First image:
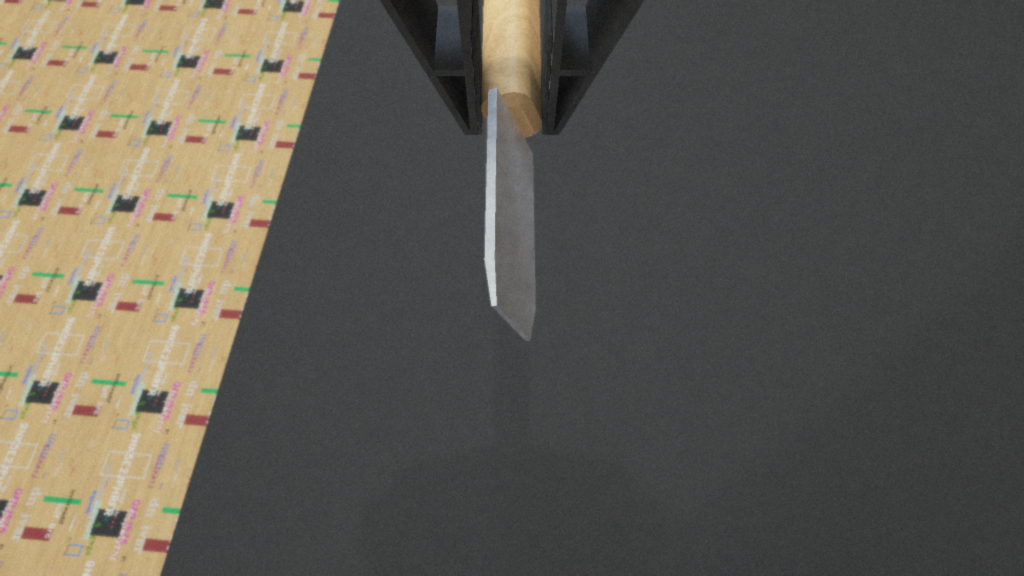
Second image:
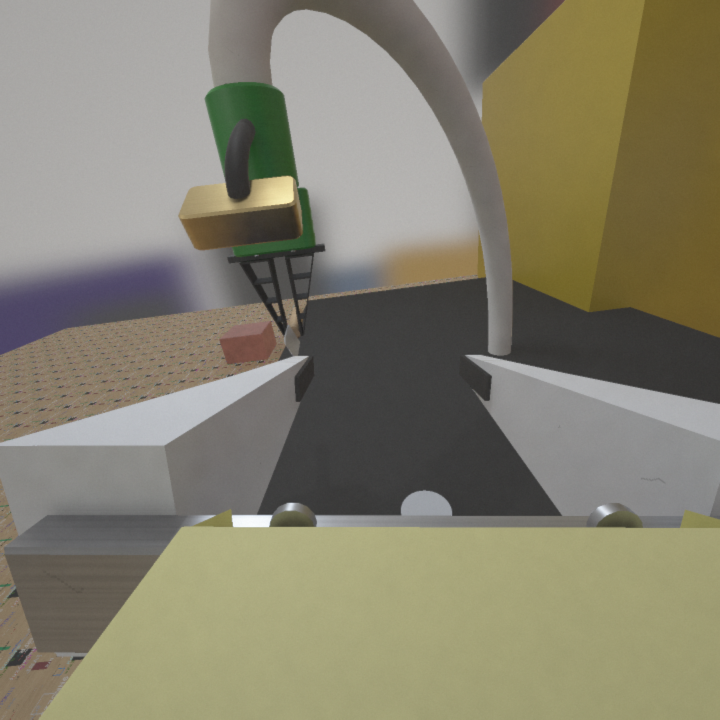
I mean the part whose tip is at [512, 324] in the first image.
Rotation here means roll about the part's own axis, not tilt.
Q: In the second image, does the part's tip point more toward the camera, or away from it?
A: toward
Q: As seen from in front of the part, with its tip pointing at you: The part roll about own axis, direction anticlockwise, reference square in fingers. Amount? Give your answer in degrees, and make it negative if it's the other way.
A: 20
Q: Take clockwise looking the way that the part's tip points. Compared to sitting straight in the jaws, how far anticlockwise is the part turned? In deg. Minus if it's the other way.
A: -20
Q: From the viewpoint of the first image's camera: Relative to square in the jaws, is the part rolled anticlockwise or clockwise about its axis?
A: anticlockwise
